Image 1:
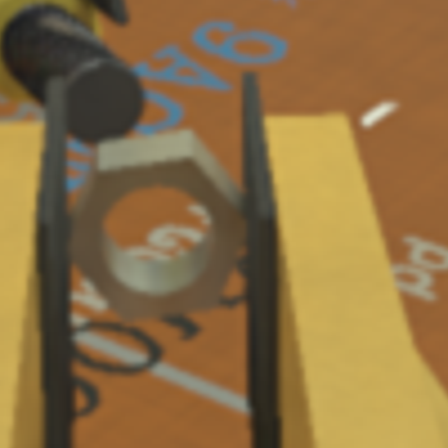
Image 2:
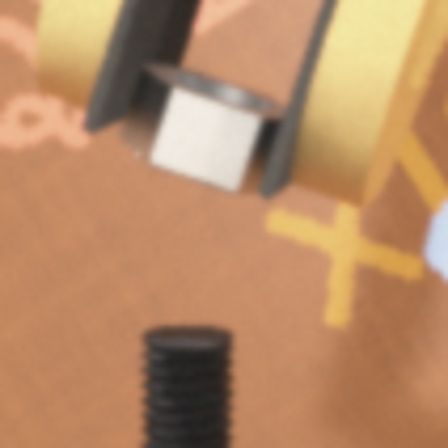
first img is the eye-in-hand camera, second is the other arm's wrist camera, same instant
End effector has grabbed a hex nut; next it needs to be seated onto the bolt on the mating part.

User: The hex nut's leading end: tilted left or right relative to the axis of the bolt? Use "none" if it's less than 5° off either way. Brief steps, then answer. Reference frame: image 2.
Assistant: Leading end at [198, 168]
10 mm back along its center line: [248, 17]
If it were straight, that would be at [199, 9]
The difference has a component of 49.0 px right
At about 16.1 px/mm, that's 49.0 / 16.1 = 3.0 mm
Its tail end leans asin(3.0 / 10) = 17° that way, so its leading end points left
=> left
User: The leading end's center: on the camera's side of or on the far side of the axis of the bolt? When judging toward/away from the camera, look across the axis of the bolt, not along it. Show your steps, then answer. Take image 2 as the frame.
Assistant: Image 2: leading end at [198, 168], bolt at [187, 332]
Image 1: leading end at [156, 209], bolt at [103, 104]
Let g be the gap along the axis, d the offset away from image 2's camera, and s the offset to the right in image 2
s ≈ 0.6 mm
In image 2 it looks 10.3 mm out along the axis: 0.98 g + 0.19 d = 10.3
In image 1 it looks 6.7 mm out along the axis: 0.42 g + 0.79 d - 0.45 s = 6.7
Solving: g = 9.8 mm, d = 3.6 mm
=> far side
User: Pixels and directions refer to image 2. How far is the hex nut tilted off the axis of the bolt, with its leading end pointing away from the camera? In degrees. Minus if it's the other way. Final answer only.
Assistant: +4
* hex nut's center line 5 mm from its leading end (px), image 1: [157, 239]
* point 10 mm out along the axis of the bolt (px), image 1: [153, 152]
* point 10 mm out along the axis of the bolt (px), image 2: [188, 172]
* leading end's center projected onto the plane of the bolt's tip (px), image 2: [197, 321]
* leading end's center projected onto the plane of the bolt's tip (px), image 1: [107, 159]
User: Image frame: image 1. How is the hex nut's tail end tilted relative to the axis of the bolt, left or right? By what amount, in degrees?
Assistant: left, 18°
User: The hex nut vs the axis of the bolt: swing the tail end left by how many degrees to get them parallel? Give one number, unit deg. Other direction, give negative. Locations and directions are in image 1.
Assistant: -18
